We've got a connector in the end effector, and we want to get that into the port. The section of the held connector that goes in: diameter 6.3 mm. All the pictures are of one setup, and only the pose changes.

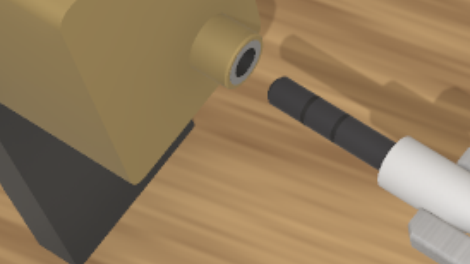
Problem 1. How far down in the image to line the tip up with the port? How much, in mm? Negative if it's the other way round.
-1
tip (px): (274, 88)
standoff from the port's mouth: 6 mm

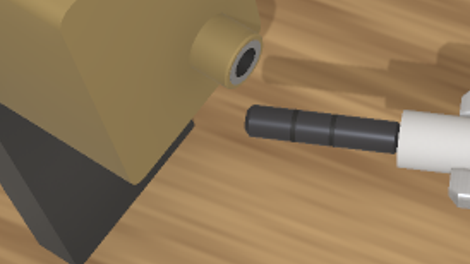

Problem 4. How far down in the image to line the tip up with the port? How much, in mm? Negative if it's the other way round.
-10
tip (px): (247, 120)
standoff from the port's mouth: 8 mm

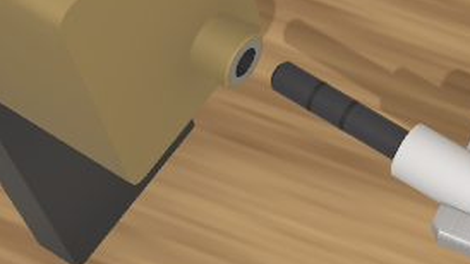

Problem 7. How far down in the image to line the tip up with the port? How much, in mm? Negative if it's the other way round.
1
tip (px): (277, 73)
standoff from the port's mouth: 9 mm

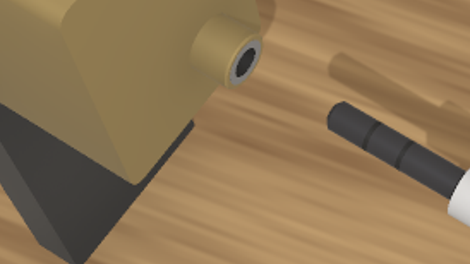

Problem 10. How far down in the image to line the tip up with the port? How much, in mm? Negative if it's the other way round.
0
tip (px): (332, 113)
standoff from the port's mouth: 21 mm

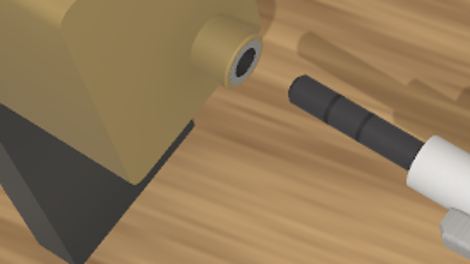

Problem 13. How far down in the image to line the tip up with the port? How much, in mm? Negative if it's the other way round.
1
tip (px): (294, 86)
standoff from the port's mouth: 11 mm

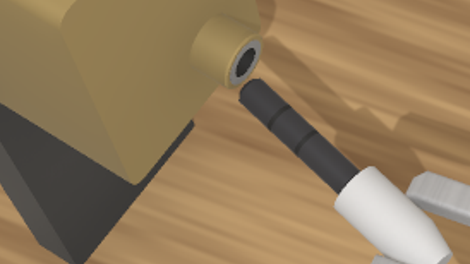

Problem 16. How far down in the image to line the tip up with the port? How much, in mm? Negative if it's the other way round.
-4
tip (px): (247, 87)
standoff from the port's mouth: 2 mm
